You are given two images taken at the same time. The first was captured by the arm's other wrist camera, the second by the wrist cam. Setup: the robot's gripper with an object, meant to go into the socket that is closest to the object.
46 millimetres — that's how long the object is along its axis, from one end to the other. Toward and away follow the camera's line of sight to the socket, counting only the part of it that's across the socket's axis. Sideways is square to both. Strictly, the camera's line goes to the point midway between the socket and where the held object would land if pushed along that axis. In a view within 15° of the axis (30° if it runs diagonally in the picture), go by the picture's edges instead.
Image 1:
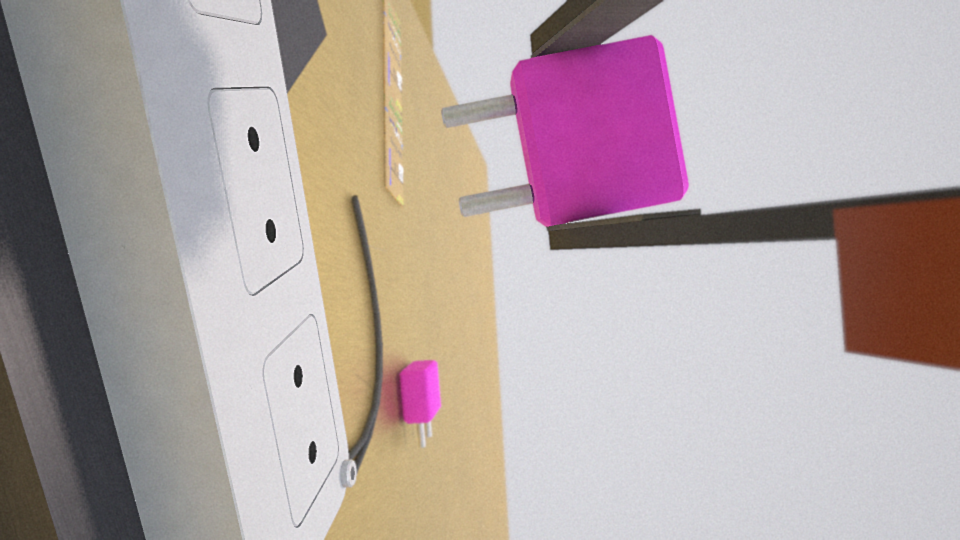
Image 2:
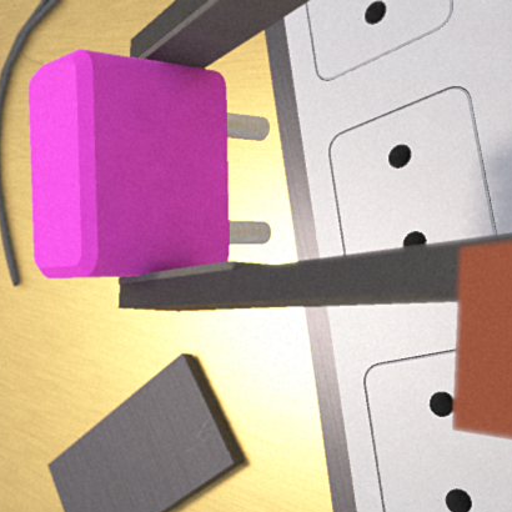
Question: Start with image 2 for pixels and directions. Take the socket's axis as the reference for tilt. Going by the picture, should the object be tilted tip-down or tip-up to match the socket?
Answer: tip-down
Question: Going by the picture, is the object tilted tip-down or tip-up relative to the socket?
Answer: tip-up
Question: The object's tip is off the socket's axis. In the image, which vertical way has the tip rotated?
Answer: Up
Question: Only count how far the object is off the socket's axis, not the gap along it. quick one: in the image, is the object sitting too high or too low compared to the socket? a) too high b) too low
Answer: b
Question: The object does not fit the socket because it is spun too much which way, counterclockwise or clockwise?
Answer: clockwise
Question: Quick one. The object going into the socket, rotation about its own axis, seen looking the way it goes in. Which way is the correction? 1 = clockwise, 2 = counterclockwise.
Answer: 2
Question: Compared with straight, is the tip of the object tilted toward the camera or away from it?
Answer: The tip is tilted 4° toward the camera.
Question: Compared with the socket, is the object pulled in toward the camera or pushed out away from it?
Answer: Pushed out
